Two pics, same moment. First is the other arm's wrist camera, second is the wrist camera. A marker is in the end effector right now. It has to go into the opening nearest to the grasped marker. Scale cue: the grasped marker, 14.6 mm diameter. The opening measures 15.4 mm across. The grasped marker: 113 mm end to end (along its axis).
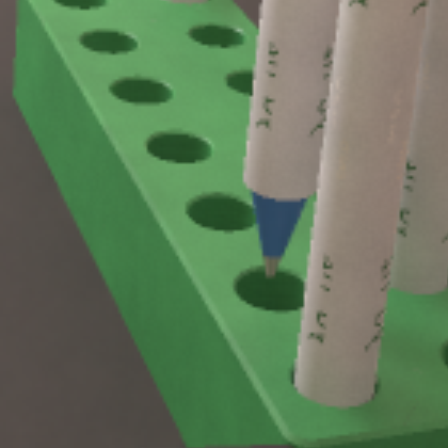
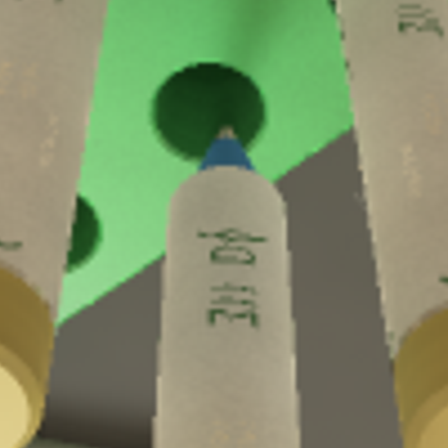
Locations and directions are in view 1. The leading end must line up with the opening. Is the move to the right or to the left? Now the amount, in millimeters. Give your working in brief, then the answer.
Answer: Leading end at (270, 275), opening at (274, 288)
Gap along the axis ≈ 4.1 mm
Pushed straight in, it lands at (268, 293)
Its miss has a component of 5.3 px to the left
Scale that way ≈ 5.04 px/mm
Offset = 5.3 / 5.04 = 1.1 mm
Final answer: right, 1.1 mm
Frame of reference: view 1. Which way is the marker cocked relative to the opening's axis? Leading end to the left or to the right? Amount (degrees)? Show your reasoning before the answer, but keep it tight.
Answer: Leading end at (270, 275)
50 mm back along its center line: (296, 42)
If it were straight, that would be at (296, 42)
The difference has a component of 0.0 px to the left
At about 5.34 px/mm, that's 0.0 / 5.34 = 0.0 mm
Its rear end leans asin(0.0 / 50) = 0° that way
Final answer: 0 degrees
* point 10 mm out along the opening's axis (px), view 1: (279, 243)
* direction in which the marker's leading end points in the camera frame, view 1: [-0.09, 0.95, 0.31]
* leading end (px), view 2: (226, 131)
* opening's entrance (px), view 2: (209, 114)
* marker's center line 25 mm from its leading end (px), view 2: (226, 235)
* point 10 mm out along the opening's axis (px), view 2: (208, 151)
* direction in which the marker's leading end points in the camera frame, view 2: [0.00, -0.40, 0.92]
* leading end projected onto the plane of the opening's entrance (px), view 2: (226, 116)
